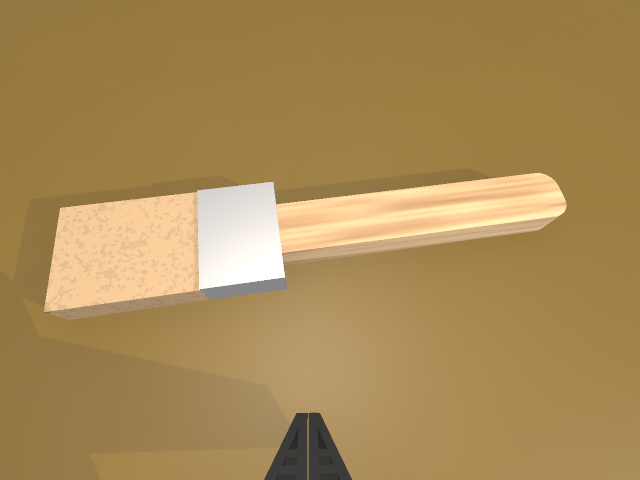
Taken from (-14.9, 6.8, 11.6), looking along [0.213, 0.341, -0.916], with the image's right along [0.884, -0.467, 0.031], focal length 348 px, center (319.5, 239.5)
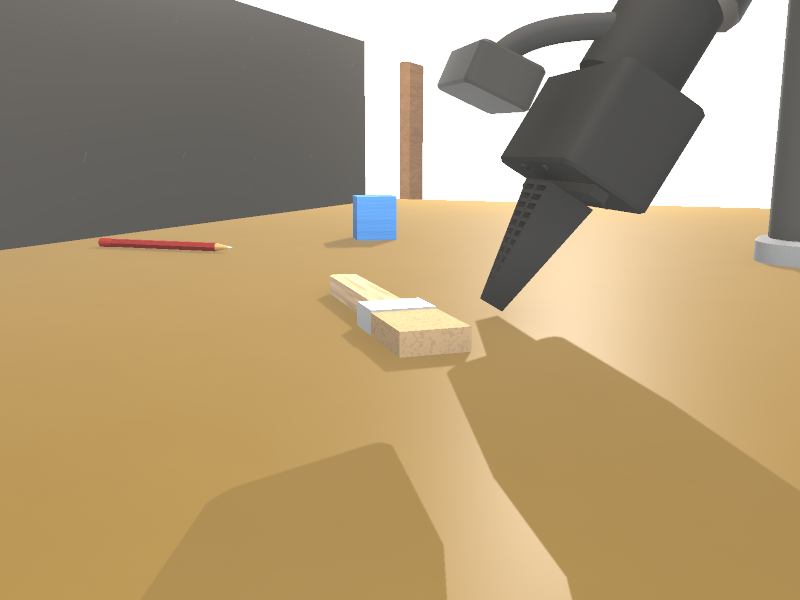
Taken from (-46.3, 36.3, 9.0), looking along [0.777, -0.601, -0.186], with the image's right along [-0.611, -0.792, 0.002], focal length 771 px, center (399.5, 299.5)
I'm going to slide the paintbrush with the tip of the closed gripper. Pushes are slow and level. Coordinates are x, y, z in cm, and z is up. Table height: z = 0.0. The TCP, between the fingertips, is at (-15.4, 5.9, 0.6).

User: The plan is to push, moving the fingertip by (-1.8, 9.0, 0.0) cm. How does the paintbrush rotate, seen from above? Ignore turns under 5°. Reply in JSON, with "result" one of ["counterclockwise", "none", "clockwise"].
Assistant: {"result": "clockwise"}
